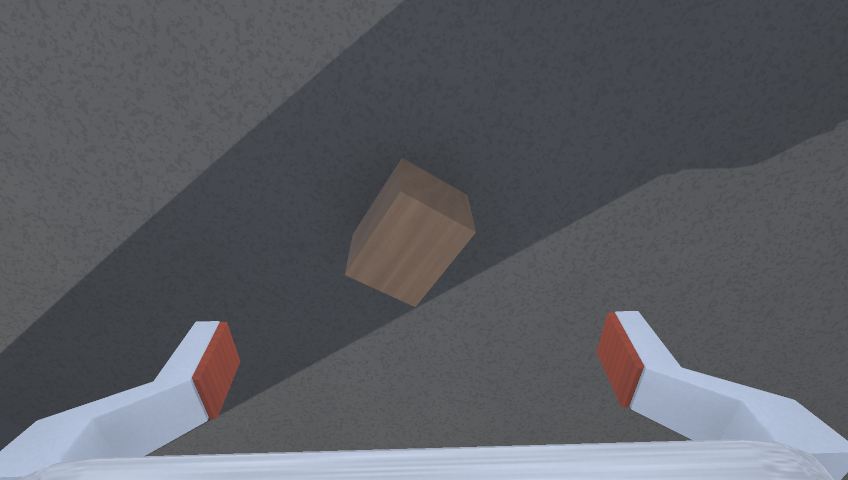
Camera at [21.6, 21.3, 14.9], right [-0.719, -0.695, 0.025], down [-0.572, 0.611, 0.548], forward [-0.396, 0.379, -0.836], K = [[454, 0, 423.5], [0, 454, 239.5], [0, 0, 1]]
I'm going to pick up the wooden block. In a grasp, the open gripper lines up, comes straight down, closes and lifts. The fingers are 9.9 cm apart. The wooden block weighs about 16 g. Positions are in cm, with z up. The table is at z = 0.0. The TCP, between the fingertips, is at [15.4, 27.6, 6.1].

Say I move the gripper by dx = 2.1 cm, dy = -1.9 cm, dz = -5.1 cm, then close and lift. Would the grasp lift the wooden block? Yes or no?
No

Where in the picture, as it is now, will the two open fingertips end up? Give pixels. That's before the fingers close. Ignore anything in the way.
[260, 166] and [562, 160]

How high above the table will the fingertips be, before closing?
1.1 cm
